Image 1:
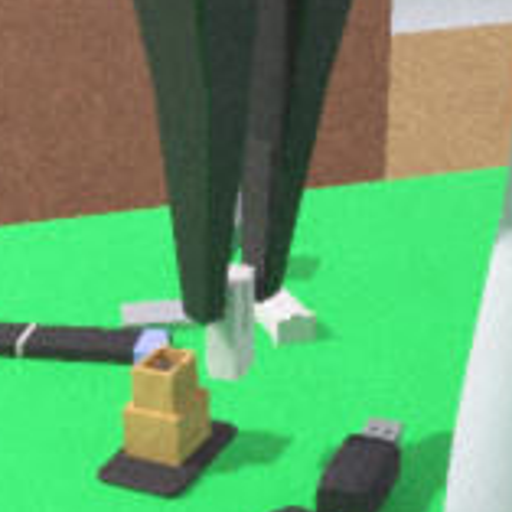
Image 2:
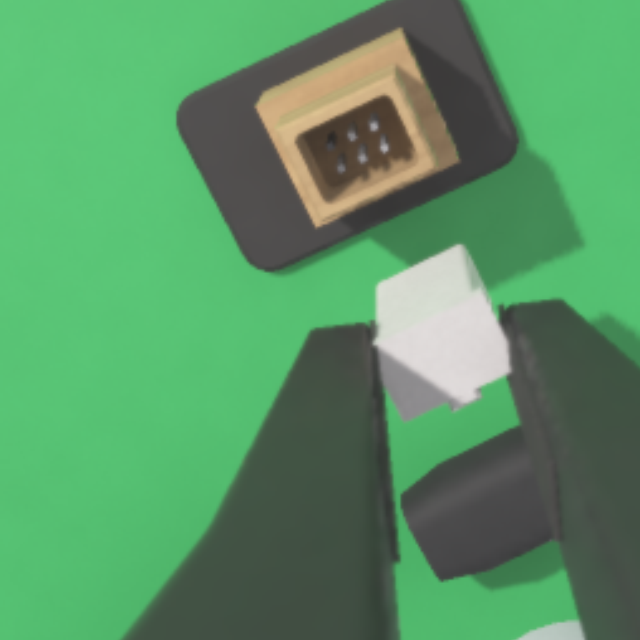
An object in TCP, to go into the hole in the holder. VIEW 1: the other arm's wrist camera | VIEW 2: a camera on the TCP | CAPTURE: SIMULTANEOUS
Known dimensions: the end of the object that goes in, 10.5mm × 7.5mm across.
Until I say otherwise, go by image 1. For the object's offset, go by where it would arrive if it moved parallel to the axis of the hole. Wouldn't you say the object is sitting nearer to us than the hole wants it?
Yes

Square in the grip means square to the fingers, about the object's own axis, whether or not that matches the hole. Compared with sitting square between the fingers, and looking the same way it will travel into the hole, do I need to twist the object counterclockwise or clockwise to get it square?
clockwise

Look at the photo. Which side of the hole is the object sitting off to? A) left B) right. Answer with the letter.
B

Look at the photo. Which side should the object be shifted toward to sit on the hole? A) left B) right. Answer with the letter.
A

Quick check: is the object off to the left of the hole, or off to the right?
It's off to the right.
